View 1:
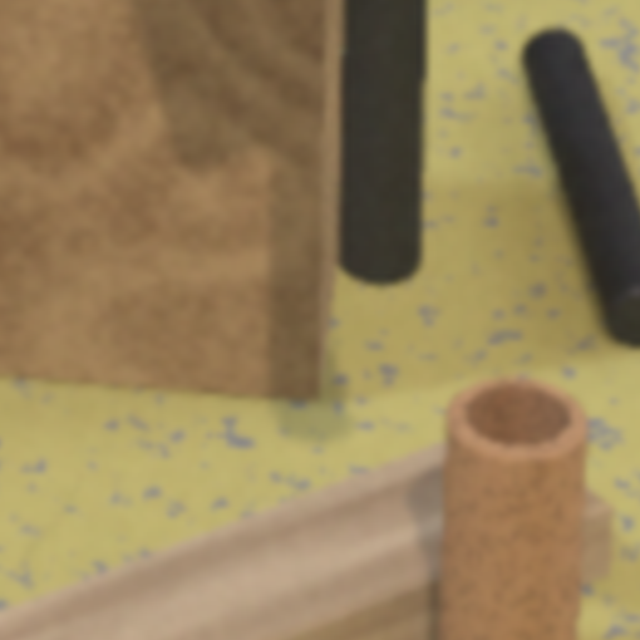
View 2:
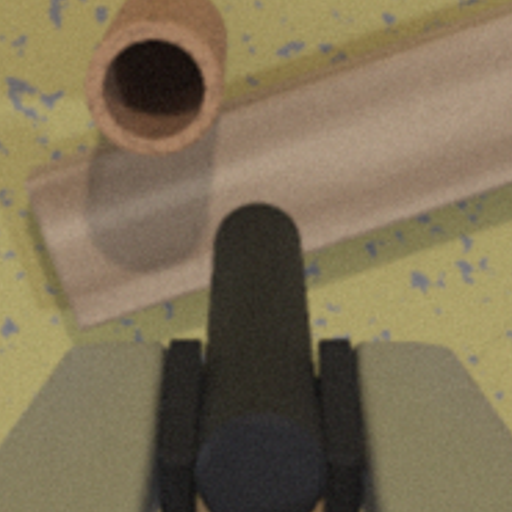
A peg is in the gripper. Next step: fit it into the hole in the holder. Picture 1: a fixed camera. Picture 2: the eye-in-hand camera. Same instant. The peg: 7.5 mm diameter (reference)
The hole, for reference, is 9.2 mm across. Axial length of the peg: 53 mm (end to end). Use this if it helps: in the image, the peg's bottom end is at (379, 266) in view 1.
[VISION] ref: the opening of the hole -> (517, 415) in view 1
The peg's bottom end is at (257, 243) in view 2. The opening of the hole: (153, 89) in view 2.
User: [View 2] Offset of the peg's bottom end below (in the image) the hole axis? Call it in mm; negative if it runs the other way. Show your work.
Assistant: Tip at (257, 243), hole at (153, 89)
Gap along the axis ≈ 9.1 mm
Pushed straight in, it lands at (257, 218)
Its miss has a component of 129.0 px down in the image
Scale that way ≈ 10.97 px/mm
Offset = 129.0 / 10.97 = 11.8 mm
Answer: +11.8
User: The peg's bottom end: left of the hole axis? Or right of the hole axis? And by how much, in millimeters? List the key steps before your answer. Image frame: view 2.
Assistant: Tip at (257, 243), hole at (153, 89)
Gap along the axis ≈ 9.1 mm
Pushed straight in, it lands at (257, 218)
Its miss has a component of 102.8 px right
Scale that way ≈ 11.25 px/mm
Offset = 102.8 / 11.25 = 9.1 mm
Answer: 9.1 mm right
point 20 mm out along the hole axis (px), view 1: (524, 219)
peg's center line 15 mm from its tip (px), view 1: (382, 120)
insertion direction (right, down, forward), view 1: [0.03, 0.92, 0.39]
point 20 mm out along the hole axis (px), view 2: (140, 132)
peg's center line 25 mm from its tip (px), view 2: (258, 332)
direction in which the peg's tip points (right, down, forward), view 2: [-0.01, -0.15, 0.99]
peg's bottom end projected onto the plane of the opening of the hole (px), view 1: (377, 352)
